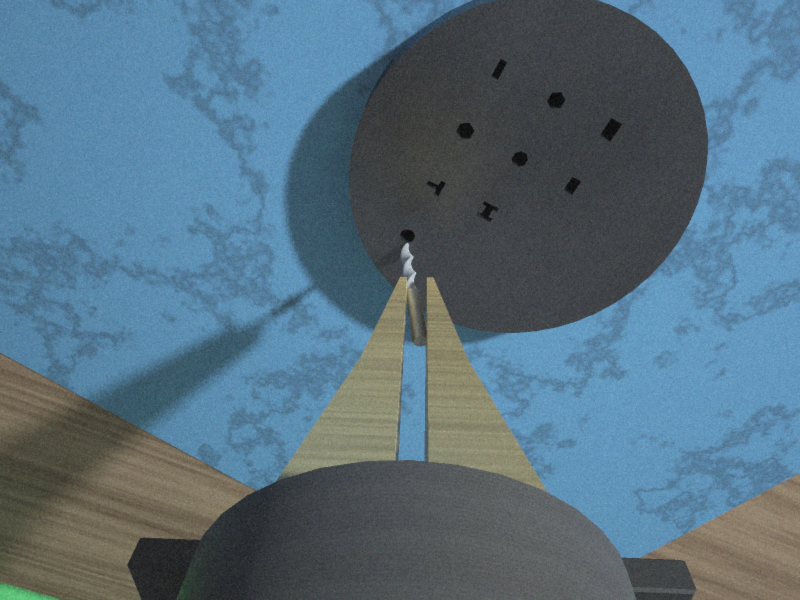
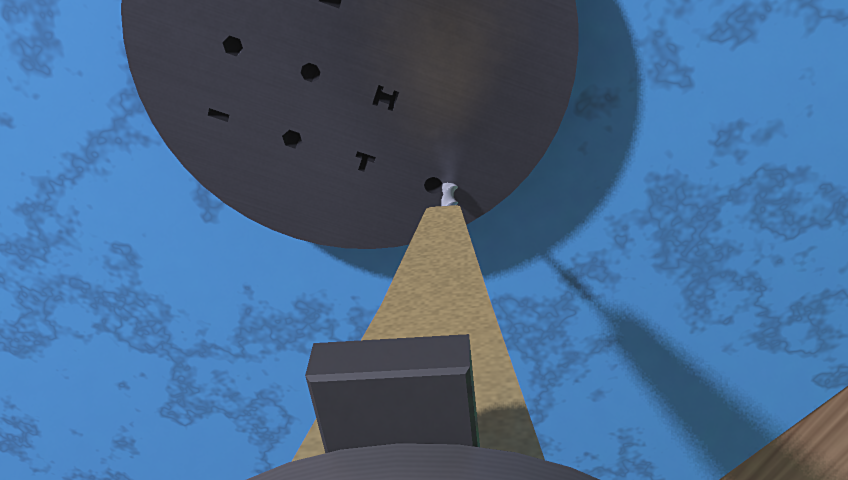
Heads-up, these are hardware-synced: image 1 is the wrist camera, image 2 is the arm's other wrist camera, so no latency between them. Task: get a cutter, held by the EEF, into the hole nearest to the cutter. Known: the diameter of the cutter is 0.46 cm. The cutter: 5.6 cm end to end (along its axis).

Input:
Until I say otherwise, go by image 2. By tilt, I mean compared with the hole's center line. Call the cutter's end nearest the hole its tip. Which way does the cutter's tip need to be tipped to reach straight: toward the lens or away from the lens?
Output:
Toward the lens, by 6°.
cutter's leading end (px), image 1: x=405, y=248
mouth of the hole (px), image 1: x=407, y=236
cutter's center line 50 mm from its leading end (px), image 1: x=418, y=328
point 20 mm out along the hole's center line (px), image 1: x=405, y=262
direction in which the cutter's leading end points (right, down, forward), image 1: [-0.07, -0.54, 0.84]
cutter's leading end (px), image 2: x=450, y=186
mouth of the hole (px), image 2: x=433, y=185
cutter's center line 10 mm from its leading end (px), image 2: x=449, y=199
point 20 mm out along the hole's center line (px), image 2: x=431, y=220
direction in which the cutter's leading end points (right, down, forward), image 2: [0.04, -0.44, 0.89]
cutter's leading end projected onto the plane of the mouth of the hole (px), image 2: x=450, y=185
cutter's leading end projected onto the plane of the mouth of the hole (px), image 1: x=405, y=247
